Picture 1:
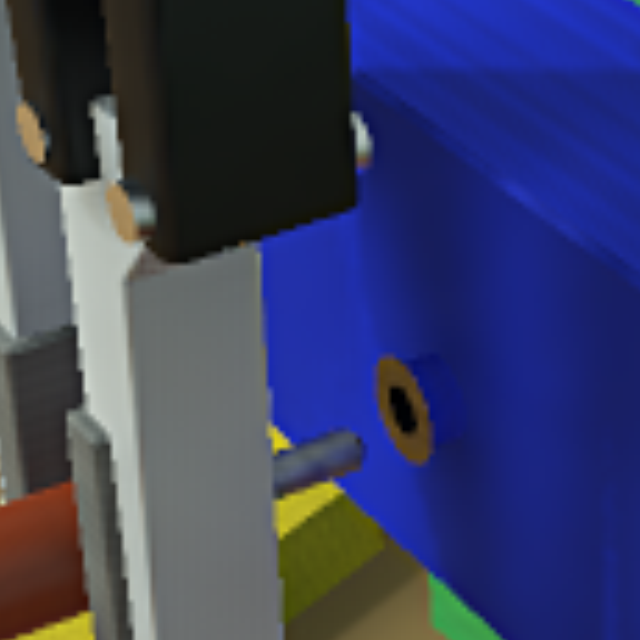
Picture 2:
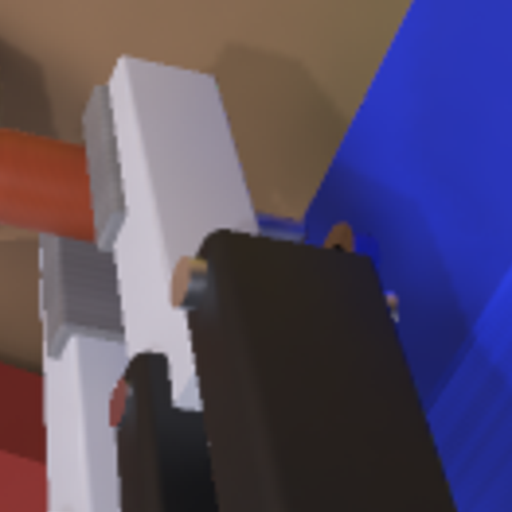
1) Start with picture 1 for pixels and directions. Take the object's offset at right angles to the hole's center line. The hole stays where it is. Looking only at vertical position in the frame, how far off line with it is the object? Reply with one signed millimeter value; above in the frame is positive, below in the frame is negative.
-2 mm
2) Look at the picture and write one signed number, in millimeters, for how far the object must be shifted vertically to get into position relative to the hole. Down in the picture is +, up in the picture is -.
-2 mm
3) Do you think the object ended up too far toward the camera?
No
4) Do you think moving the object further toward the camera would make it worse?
No
